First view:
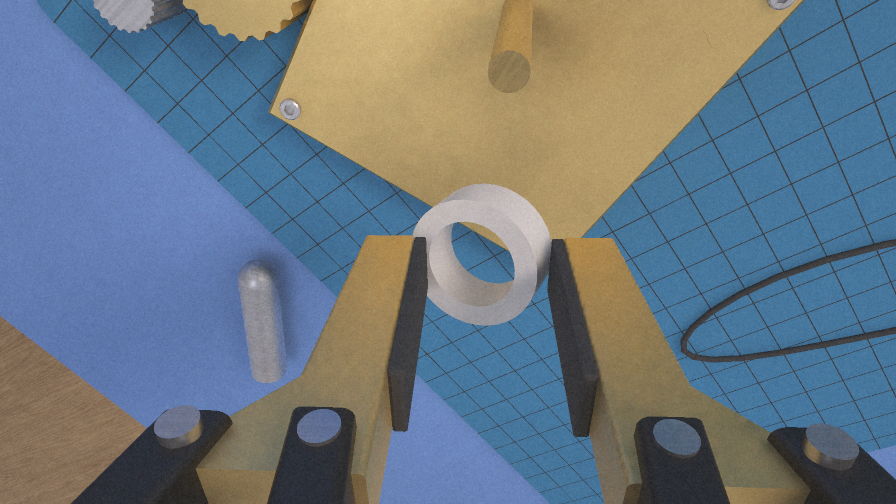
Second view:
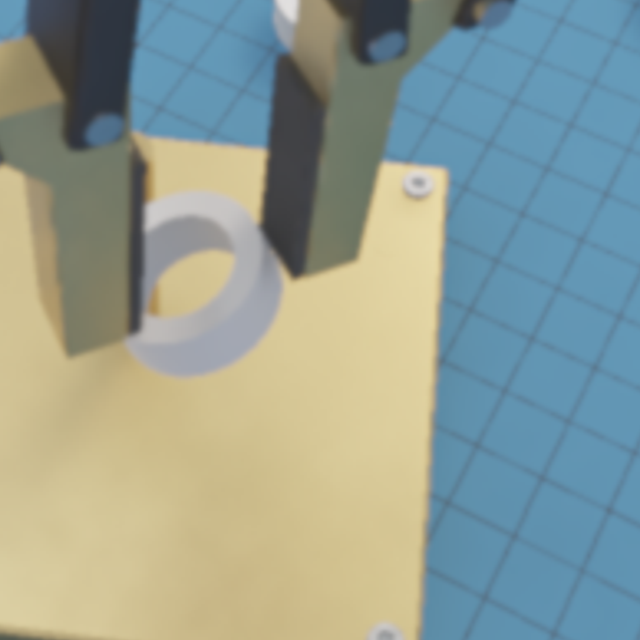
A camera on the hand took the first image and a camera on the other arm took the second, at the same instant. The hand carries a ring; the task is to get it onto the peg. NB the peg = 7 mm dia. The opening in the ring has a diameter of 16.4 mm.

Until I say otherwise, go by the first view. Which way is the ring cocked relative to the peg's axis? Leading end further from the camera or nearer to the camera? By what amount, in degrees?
7.8 deg further
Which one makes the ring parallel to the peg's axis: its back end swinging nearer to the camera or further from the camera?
further
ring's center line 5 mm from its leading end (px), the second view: [189, 282]
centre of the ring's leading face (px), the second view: [201, 301]
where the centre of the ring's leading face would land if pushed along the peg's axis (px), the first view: [491, 232]
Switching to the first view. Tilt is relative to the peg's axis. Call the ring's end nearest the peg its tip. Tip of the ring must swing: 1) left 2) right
1
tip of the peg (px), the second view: [130, 150]
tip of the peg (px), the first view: [509, 72]
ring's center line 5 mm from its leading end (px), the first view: [480, 255]
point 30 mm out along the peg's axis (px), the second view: [123, 22]
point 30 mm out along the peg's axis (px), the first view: [498, 149]
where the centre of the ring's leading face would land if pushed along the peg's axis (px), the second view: [201, 317]
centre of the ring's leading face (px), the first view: [490, 244]
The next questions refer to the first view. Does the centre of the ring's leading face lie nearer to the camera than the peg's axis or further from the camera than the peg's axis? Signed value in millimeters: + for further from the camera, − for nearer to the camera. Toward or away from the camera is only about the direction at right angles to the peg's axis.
31
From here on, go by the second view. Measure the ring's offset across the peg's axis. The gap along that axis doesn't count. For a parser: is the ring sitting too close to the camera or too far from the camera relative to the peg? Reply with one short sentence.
It is too close to the camera.
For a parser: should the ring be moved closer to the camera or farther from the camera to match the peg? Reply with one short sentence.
It should be moved farther from the camera.
